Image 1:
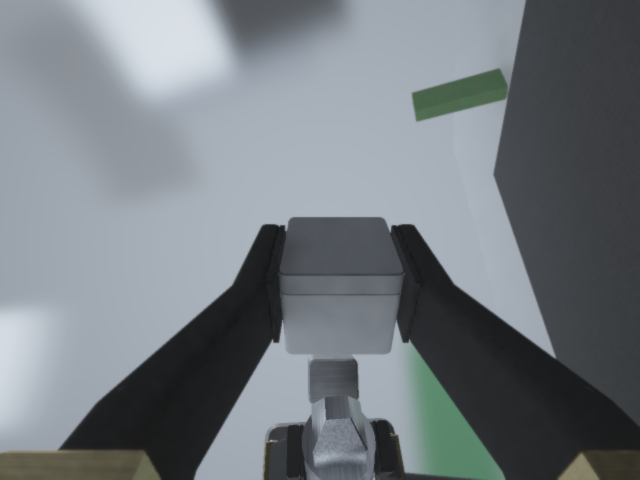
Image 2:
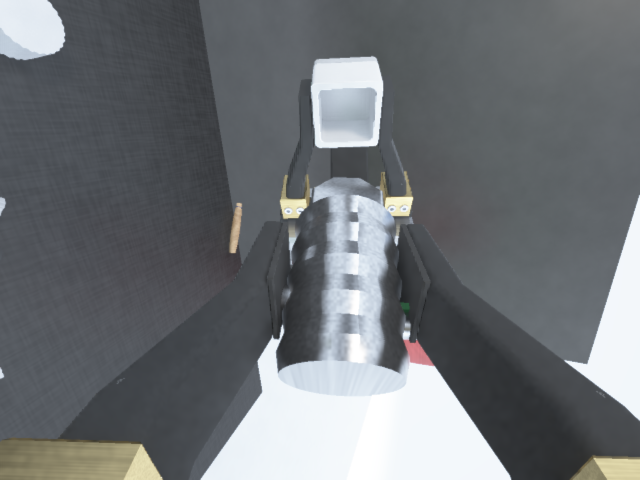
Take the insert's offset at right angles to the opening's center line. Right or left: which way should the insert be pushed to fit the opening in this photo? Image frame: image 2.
It should be pushed to the right.
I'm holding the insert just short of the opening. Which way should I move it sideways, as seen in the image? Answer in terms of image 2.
Right.
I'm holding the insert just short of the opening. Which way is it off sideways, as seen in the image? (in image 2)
Left.
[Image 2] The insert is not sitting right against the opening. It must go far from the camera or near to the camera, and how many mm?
Near to the camera, by 2.4 mm.
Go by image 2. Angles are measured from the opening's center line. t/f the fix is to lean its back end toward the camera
true
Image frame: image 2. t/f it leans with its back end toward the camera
false
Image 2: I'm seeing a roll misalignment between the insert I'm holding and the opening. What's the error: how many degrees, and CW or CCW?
3° CW
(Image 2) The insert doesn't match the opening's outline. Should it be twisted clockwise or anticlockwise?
anticlockwise
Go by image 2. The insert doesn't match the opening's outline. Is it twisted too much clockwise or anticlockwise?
clockwise
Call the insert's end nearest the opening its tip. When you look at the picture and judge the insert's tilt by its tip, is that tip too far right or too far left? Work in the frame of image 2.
The tip is too far right.
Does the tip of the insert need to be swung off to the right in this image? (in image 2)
No.
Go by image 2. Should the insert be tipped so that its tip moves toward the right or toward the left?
Its tip should move toward the left.
